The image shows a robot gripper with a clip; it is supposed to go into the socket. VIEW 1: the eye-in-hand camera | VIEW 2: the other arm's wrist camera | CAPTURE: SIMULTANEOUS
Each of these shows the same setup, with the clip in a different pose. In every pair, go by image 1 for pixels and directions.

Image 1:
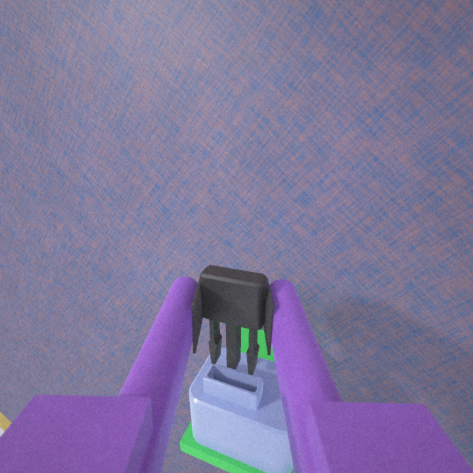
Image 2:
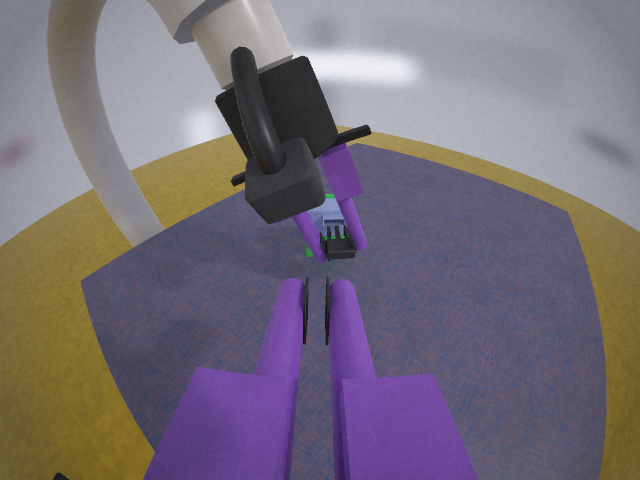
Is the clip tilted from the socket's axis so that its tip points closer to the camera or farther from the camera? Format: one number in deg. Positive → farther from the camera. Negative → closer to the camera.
0.0
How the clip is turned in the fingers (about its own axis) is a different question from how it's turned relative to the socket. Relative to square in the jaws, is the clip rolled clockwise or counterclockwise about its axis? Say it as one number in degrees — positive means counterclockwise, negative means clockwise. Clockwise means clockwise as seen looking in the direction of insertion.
-19.5
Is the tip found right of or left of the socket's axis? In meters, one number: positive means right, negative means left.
0.0004
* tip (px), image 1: (233, 363)
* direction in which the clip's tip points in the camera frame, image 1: [0.00, 0.93, 0.37]

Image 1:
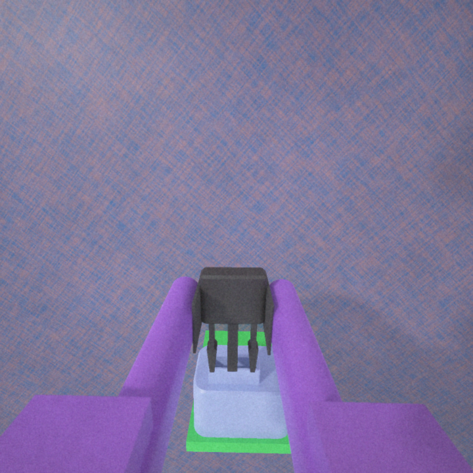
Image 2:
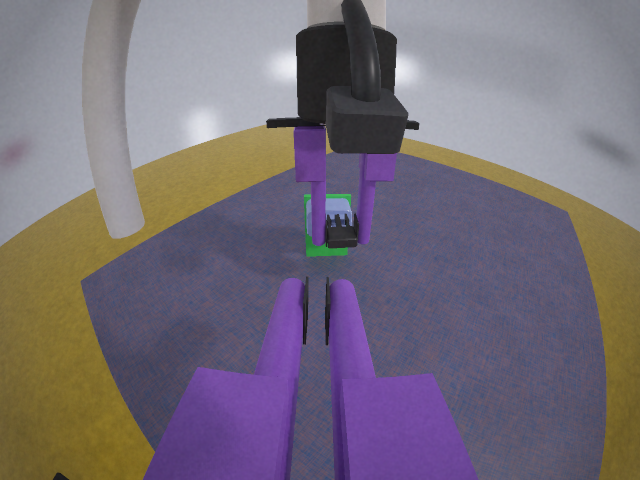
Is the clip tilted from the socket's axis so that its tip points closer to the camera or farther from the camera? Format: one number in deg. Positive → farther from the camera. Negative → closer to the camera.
0.5
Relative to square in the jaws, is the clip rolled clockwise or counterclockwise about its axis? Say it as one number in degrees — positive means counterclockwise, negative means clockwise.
1.0
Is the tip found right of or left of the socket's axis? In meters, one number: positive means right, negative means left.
-0.0009
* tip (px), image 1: (232, 366)
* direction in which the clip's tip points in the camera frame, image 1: [-0.01, 0.95, 0.30]

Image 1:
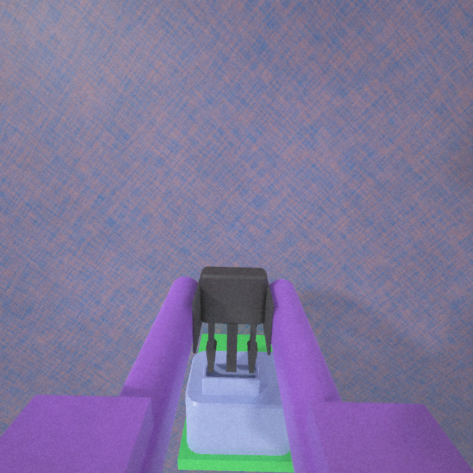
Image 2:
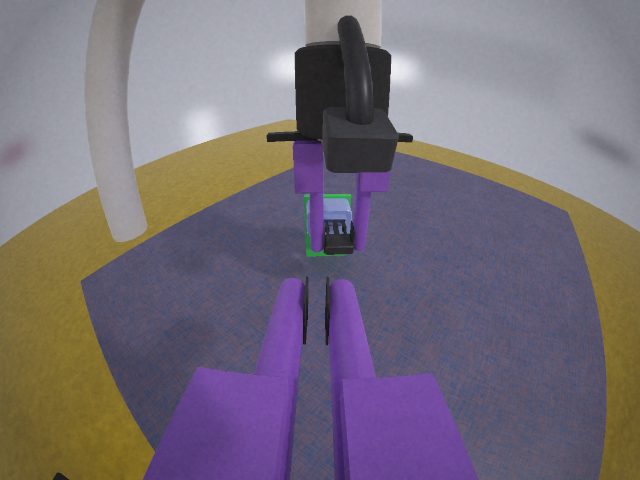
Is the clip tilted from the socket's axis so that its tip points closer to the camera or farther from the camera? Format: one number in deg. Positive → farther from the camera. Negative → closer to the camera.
0.0
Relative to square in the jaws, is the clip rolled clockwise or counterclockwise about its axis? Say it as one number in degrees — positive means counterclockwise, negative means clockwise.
0.0
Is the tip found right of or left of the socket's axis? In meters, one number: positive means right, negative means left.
0.0000
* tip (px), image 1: (231, 367)
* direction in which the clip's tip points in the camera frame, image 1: [-0.03, 0.96, 0.29]

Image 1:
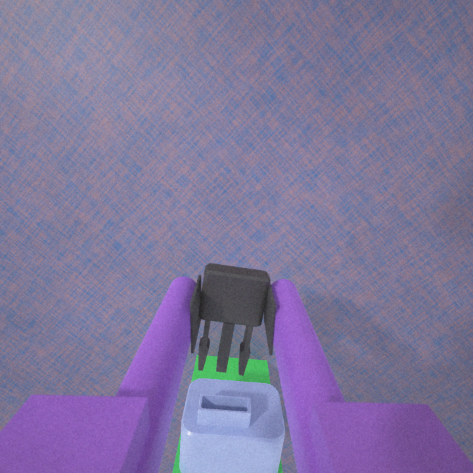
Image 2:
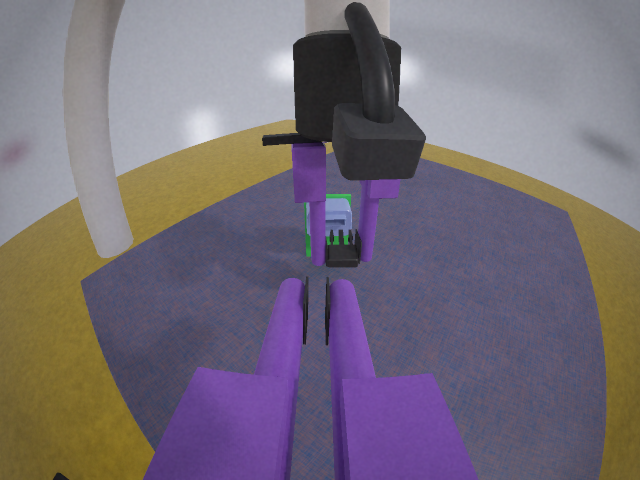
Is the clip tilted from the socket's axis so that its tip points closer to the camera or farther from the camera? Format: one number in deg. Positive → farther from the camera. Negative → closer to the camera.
-0.9
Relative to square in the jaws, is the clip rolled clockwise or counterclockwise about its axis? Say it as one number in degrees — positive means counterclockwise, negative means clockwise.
1.0
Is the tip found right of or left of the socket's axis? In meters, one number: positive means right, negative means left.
-0.0033
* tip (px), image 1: (221, 367)
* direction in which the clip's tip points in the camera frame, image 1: [-0.16, 0.95, 0.27]

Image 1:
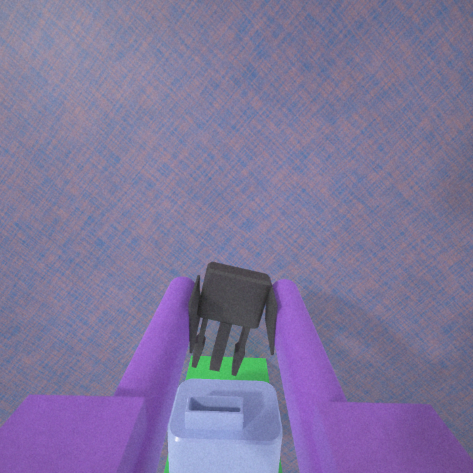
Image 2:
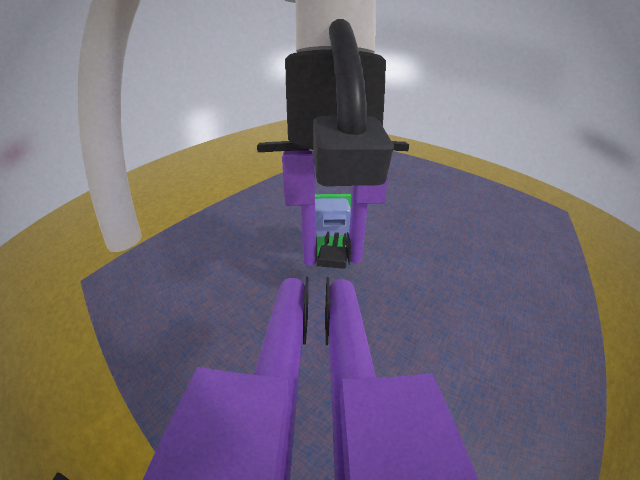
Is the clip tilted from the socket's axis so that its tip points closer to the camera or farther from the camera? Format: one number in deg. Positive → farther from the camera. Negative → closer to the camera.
1.3
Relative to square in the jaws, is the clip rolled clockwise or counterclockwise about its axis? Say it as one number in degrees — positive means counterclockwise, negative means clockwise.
-0.1
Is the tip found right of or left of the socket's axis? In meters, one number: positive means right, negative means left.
-0.0006
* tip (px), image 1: (214, 366)
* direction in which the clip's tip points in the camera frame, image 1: [-0.24, 0.93, 0.27]

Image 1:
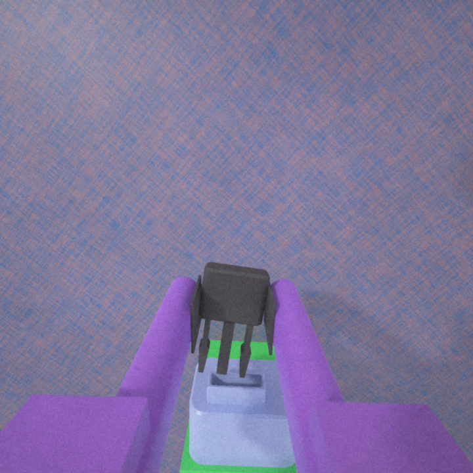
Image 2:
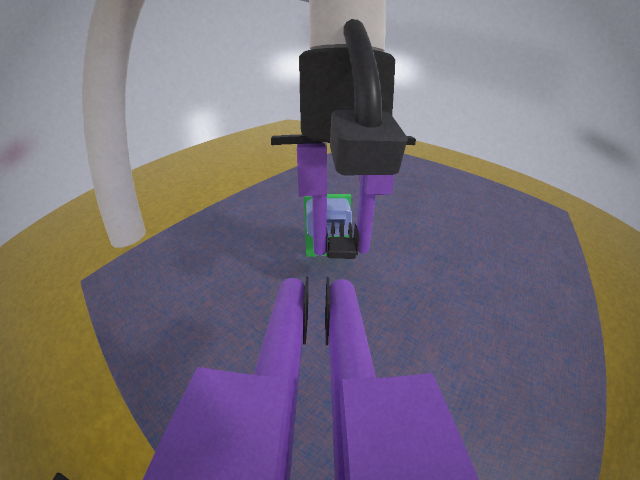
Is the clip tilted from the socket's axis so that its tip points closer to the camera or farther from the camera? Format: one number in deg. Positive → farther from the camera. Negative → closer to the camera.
-4.3
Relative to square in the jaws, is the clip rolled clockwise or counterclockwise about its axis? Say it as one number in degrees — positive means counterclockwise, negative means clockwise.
0.3
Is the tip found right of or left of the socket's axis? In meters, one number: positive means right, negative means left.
-0.0066
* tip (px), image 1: (221, 369)
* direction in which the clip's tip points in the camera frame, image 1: [-0.15, 0.97, 0.21]
